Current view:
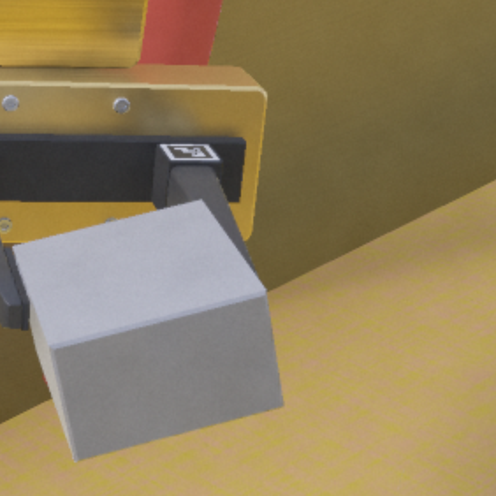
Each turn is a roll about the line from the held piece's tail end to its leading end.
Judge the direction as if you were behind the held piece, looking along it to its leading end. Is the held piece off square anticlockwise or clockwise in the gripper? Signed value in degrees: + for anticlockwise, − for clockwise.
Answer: -15
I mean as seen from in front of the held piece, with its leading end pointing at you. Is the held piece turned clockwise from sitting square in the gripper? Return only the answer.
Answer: no
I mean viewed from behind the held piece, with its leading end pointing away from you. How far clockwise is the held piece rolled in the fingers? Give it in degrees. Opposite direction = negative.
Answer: 15
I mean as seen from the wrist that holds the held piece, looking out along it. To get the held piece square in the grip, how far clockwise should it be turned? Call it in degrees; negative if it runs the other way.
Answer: -15
